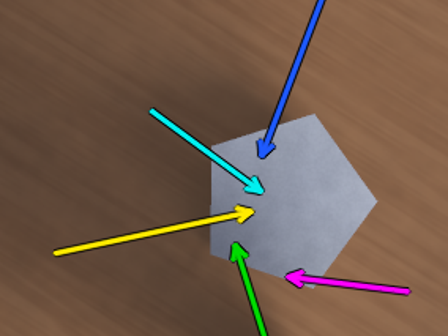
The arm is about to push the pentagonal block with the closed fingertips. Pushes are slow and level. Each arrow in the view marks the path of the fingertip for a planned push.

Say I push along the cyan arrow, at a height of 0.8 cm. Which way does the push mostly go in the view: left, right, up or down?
right

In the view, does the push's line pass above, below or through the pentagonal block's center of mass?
Through it

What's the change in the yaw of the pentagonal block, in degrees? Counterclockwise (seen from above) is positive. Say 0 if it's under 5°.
0
